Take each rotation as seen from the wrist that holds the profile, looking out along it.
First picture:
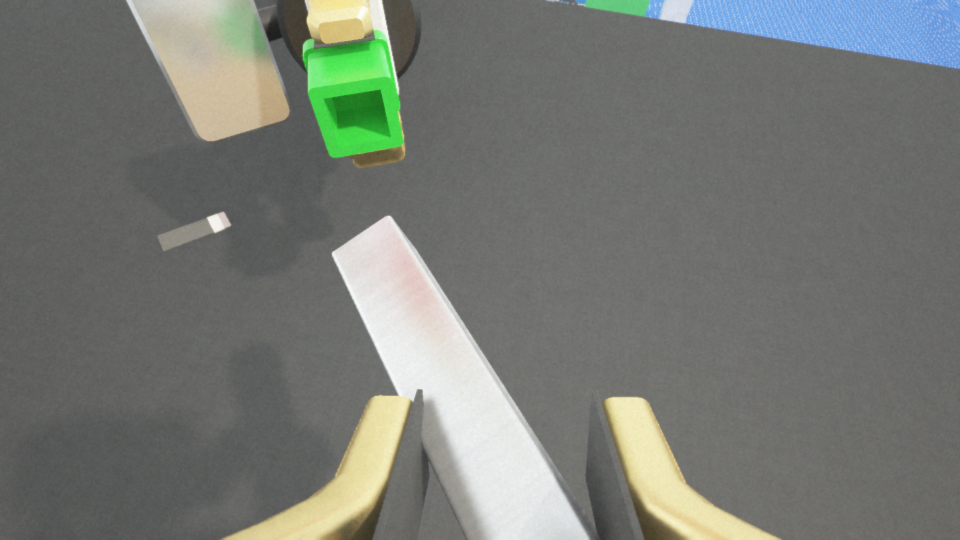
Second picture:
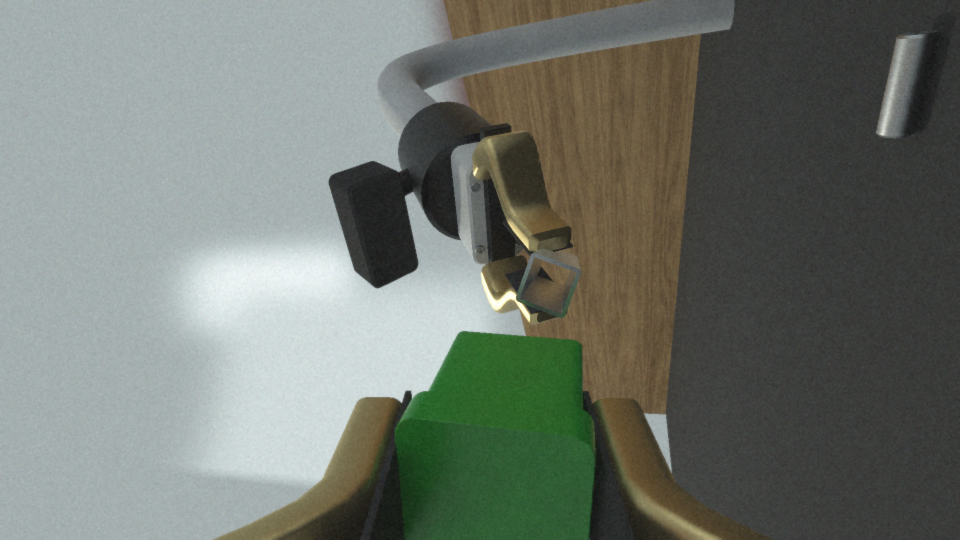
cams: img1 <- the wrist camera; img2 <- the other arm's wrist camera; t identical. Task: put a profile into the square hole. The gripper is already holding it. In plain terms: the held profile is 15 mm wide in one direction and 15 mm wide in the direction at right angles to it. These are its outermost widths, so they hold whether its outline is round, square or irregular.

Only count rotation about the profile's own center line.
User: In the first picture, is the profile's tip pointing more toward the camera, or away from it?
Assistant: Away

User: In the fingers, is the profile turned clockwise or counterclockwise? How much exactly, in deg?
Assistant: 17 degrees counterclockwise

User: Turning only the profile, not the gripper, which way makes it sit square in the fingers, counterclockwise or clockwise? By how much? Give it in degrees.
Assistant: 17 degrees clockwise
